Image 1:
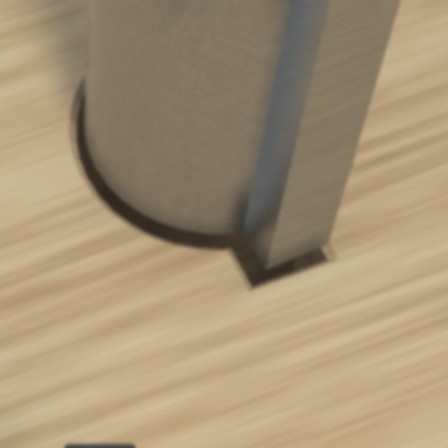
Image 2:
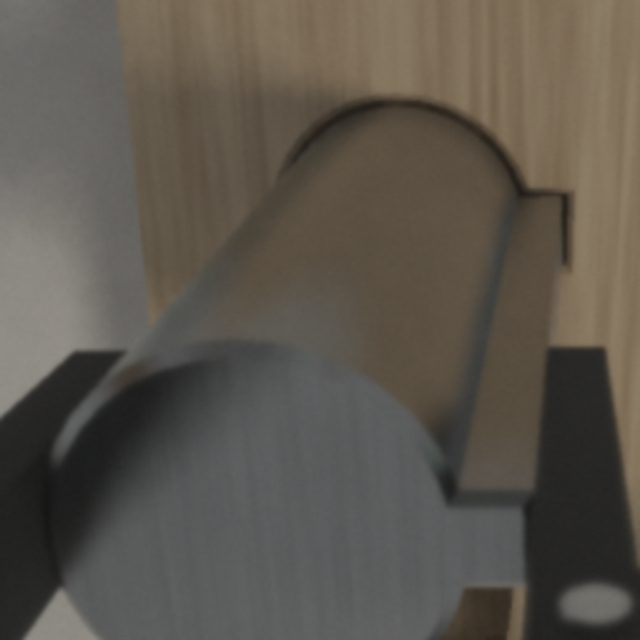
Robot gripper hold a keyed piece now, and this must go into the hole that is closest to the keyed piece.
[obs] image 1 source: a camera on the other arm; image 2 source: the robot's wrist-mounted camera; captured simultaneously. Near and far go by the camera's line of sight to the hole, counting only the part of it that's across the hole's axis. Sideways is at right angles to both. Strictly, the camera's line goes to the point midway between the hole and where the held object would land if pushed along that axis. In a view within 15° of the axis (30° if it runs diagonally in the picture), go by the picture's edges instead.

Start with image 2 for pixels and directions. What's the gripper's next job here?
Twist the keyed piece 2 degrees clockwise, as seen from its tail end. Then push it straight in.
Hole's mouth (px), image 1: [212, 128]
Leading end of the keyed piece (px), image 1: [214, 128]
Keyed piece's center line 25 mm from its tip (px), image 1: [233, 7]
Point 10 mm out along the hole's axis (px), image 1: [219, 83]
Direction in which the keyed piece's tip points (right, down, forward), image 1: [0.02, 0.39, 0.92]
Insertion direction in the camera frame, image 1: [0.02, 0.39, 0.92]
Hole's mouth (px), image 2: [402, 227]
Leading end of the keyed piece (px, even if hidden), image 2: [403, 226]
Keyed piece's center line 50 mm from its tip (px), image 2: [350, 338]
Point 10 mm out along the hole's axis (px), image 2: [394, 245]
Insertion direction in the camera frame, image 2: [0.03, -0.40, 0.91]
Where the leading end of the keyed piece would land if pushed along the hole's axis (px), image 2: [403, 226]
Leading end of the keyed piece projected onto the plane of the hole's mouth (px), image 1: [213, 128]
